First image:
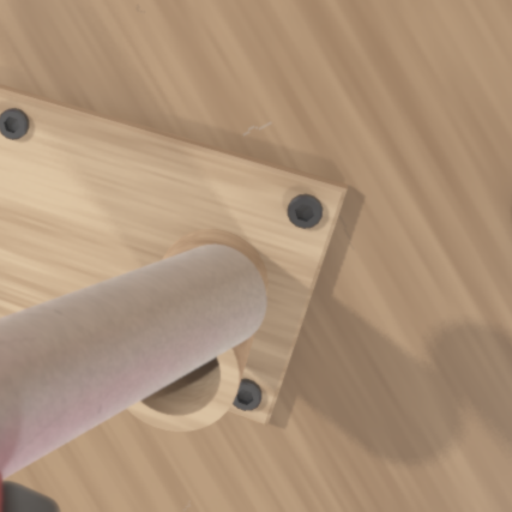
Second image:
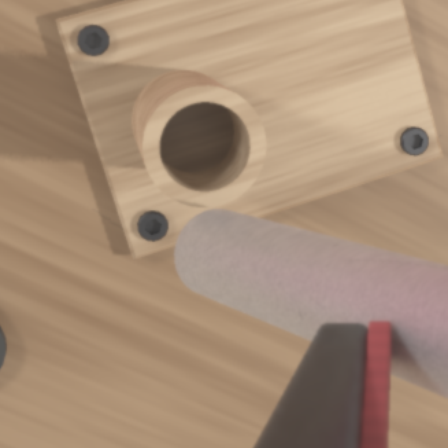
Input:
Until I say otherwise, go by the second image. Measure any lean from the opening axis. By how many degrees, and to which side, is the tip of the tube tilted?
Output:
18° to the left
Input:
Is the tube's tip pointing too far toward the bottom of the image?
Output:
Yes
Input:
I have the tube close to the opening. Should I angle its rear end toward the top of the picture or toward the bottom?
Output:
Bottom
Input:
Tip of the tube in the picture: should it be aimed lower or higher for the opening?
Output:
higher
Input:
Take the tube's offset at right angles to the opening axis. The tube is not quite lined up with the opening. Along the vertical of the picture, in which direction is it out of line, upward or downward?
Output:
Downward
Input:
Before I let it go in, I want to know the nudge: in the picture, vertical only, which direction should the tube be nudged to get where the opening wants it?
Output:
Up
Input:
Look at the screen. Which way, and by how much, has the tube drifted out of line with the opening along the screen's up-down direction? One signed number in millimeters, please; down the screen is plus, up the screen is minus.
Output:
+16.0 mm
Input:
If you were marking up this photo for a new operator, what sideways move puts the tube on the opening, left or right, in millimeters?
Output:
Left, 0.7 mm
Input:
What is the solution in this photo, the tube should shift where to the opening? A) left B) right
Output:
A
